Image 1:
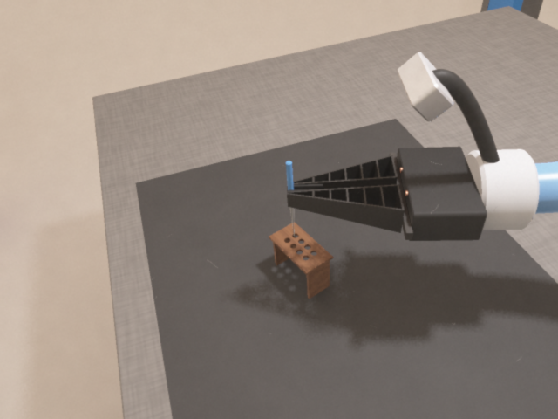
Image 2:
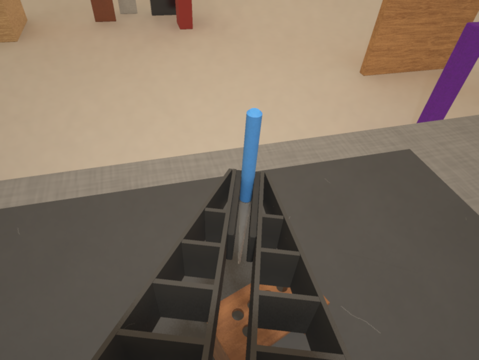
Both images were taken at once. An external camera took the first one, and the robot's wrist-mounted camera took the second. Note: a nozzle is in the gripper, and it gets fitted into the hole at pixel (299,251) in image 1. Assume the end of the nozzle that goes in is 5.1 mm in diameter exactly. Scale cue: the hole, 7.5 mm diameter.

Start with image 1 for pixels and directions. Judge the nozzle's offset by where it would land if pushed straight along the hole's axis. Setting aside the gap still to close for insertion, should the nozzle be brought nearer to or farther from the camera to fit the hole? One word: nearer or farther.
farther
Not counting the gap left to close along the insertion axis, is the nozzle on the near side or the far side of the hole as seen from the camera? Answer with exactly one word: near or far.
near
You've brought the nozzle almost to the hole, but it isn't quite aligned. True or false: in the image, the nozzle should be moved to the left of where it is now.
False
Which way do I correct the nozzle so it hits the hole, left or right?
right
